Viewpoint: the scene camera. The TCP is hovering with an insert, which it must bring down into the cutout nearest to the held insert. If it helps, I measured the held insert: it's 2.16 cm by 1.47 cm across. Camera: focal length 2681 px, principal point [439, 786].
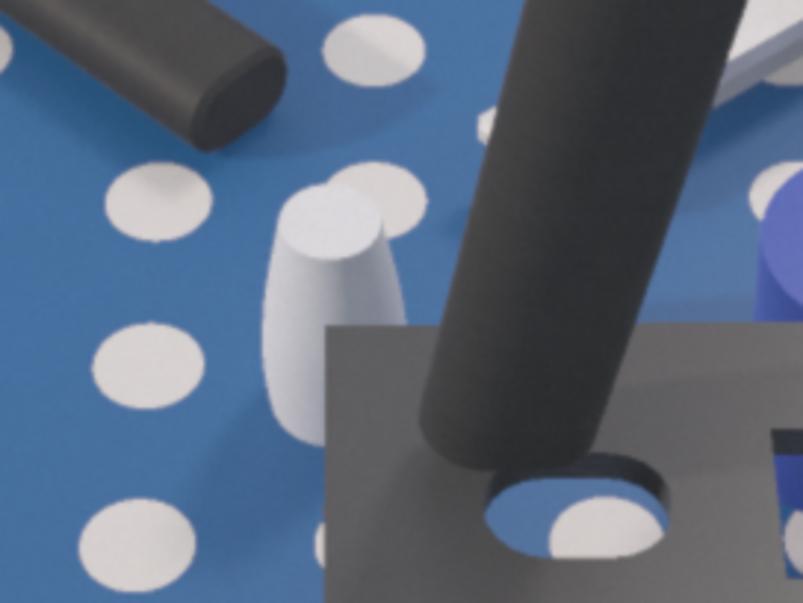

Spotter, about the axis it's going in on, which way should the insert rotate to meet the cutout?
Clockwise
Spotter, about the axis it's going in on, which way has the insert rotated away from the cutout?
Counterclockwise
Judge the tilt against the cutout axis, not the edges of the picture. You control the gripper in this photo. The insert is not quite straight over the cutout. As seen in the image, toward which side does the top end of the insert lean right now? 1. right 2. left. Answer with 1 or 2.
1
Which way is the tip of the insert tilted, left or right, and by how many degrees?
Left, 10 degrees
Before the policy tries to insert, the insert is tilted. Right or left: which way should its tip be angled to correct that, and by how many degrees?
Right, 10 degrees
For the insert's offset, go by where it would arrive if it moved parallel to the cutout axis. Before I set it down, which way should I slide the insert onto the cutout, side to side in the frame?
Right
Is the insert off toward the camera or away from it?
away
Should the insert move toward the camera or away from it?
toward
